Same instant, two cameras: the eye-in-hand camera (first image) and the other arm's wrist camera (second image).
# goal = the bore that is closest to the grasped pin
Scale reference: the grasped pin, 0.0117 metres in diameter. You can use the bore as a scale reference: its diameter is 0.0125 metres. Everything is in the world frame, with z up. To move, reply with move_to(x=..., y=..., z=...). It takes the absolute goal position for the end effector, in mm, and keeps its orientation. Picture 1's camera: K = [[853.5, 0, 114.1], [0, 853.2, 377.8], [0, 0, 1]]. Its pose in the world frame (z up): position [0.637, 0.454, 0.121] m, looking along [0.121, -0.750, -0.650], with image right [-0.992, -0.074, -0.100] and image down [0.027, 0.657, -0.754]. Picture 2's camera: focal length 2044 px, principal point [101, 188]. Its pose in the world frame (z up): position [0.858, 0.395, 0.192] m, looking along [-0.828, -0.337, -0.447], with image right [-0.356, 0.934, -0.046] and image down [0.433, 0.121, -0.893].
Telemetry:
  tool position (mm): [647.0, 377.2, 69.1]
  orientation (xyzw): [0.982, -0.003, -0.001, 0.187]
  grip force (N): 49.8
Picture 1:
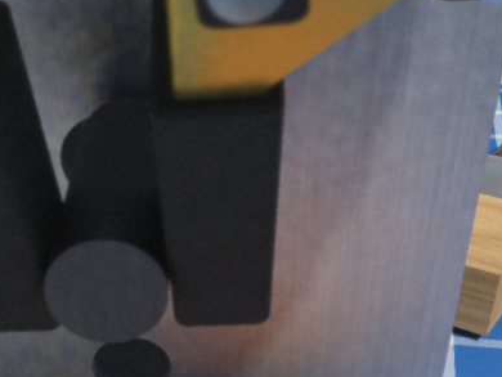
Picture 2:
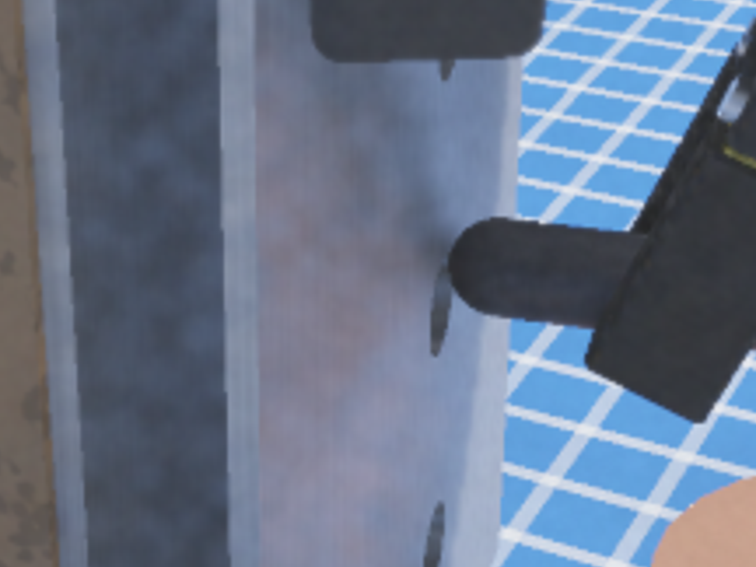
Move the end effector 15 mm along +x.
move_to(x=662.0, y=377.2, z=69.1)
